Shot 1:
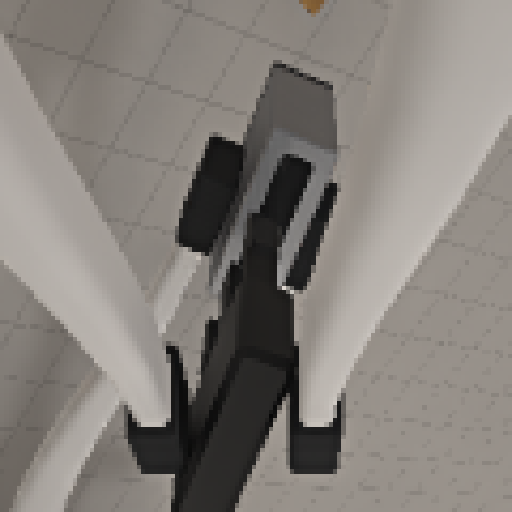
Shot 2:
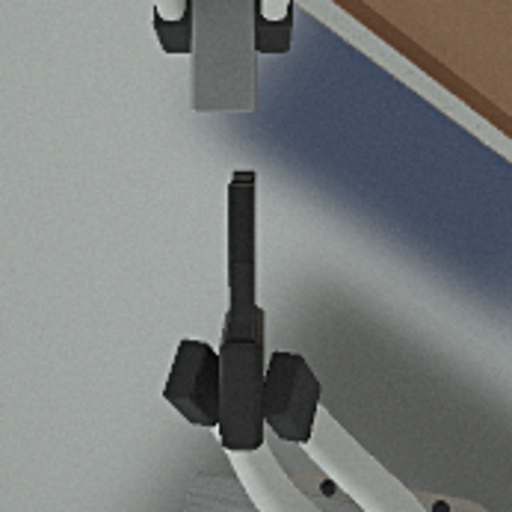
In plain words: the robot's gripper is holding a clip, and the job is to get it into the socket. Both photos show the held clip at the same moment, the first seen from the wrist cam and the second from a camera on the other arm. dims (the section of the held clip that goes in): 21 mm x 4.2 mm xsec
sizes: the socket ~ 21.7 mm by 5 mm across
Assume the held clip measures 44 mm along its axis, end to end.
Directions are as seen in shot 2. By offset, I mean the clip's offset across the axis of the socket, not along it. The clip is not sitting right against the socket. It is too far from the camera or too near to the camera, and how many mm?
Too near to the camera, by 3.9 mm.
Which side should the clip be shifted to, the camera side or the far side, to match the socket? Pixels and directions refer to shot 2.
The far side, 3.9 mm.
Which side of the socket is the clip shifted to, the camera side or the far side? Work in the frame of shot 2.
The camera side, 3.9 mm.
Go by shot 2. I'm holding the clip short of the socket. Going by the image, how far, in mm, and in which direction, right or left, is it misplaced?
2.8 mm, right
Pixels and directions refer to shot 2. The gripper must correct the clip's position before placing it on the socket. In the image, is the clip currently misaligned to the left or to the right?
To the right
